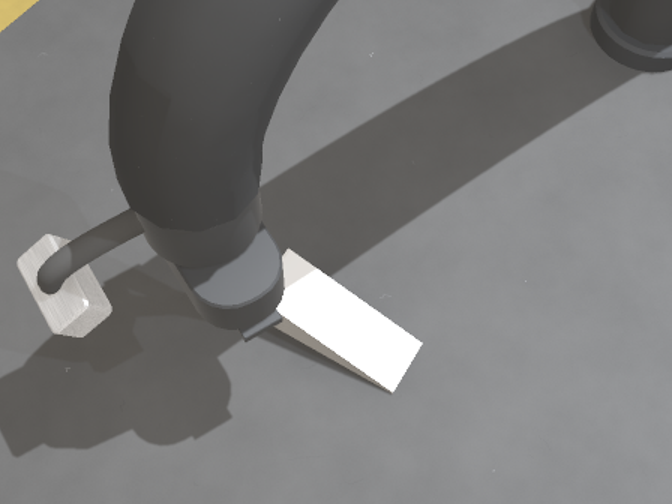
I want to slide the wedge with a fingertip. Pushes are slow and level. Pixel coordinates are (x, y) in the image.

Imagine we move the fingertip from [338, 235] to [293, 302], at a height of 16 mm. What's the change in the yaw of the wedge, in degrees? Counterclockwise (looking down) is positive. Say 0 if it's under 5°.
26
